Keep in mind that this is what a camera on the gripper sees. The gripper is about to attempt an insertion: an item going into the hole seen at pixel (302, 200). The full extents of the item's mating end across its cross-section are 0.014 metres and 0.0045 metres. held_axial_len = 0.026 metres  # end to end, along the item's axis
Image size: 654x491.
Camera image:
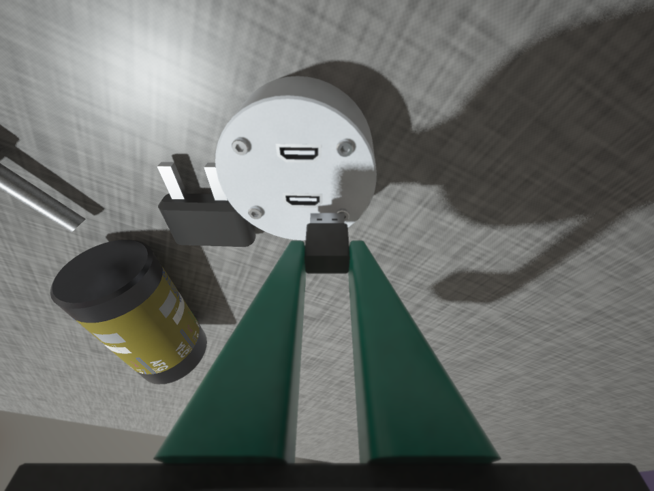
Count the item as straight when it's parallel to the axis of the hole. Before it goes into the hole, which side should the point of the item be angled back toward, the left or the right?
It should be angled back toward the right.
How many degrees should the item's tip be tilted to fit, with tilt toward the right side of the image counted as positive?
3°
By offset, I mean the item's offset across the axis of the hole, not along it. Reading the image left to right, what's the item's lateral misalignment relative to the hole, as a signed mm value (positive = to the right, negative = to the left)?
+11.1 mm
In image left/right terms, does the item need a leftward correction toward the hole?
Yes
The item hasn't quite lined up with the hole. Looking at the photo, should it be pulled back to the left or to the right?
It should be pulled back to the left.
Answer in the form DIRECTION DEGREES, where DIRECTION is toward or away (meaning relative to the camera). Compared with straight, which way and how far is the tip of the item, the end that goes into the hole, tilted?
toward 2
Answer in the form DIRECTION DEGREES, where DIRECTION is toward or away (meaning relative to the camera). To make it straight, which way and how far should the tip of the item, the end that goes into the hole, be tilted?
away 2
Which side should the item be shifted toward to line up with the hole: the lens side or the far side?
the lens side
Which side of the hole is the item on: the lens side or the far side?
the far side
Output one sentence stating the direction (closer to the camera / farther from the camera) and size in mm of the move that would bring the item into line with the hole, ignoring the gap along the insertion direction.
Move it 4.1 mm closer to the camera.
